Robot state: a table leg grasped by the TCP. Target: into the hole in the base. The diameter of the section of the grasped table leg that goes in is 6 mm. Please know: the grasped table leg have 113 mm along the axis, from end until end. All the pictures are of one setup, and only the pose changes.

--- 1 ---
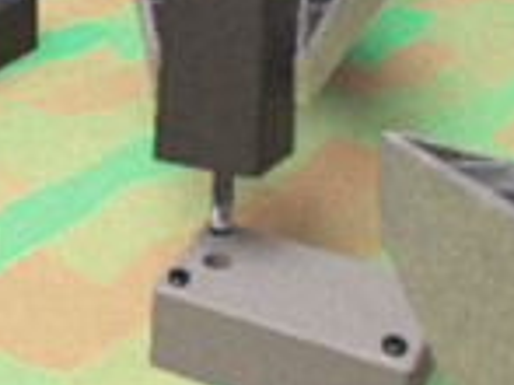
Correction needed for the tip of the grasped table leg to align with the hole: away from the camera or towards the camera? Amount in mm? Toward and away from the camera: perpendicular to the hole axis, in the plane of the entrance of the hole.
towards, 8 mm
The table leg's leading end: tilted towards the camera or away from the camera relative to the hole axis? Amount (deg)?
towards, 11°
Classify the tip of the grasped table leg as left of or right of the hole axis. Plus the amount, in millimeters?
0 mm
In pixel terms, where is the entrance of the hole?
(217, 261)
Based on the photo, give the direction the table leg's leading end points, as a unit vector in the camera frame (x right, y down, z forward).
[-0.04, 0.98, 0.20]
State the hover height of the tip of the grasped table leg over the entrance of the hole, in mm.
6 mm

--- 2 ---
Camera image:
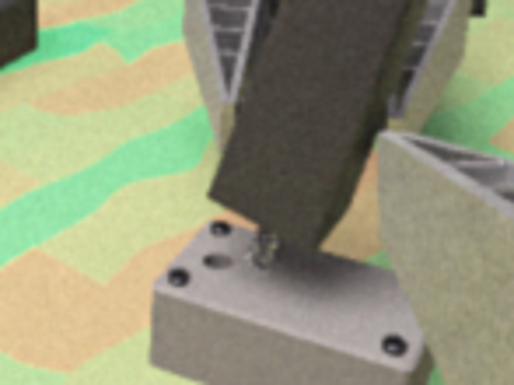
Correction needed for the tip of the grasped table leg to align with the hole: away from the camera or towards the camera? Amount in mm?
away, 2 mm
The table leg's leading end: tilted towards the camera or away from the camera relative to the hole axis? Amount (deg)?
away, 2°
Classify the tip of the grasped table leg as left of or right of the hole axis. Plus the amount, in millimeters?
right, 10 mm
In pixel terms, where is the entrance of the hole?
(217, 261)
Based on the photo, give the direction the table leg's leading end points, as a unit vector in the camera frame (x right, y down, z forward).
[-0.26, 0.87, 0.42]
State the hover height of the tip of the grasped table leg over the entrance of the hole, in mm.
2 mm
